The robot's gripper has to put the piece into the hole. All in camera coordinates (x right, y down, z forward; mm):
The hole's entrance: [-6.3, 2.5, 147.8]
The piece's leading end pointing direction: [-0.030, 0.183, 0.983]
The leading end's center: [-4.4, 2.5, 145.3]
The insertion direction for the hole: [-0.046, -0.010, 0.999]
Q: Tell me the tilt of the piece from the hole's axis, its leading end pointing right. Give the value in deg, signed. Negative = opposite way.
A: 1
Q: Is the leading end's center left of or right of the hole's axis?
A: Right
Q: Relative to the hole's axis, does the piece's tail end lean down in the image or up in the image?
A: Up
